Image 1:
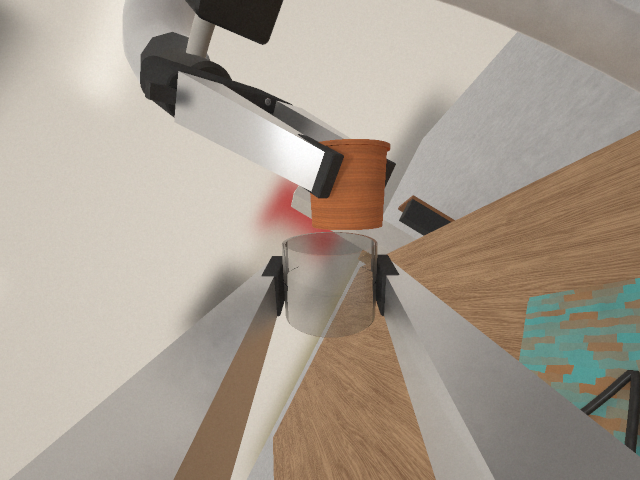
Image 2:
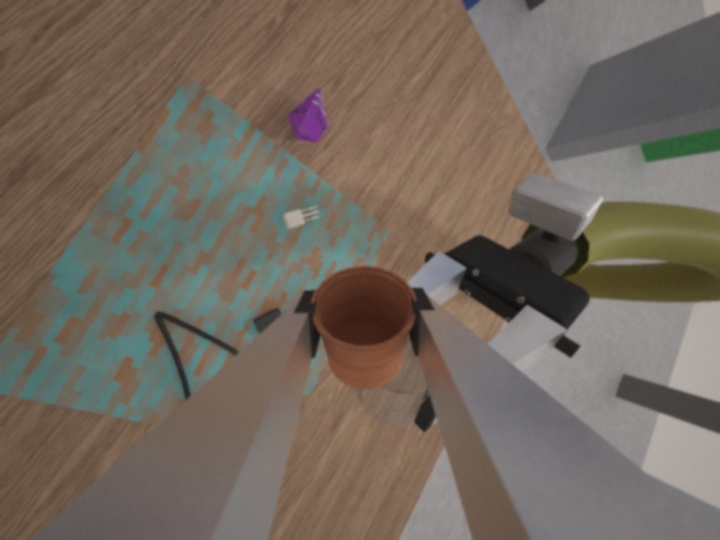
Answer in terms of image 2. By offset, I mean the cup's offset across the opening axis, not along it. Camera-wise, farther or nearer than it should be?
Nearer
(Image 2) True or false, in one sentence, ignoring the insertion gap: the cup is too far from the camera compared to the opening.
False, it is not too far from the camera.
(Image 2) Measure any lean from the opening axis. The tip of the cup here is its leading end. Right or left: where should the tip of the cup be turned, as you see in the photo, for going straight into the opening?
left
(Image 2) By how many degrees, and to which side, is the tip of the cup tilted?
3° to the right
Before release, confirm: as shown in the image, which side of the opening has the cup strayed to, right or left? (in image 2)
Left
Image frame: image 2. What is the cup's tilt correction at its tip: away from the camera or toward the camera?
The tip needs 4° toward the camera.
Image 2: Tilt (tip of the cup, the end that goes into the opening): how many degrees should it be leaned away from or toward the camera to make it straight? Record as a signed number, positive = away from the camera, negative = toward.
-4°
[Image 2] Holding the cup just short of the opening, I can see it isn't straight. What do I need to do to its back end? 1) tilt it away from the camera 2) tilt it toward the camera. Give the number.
1
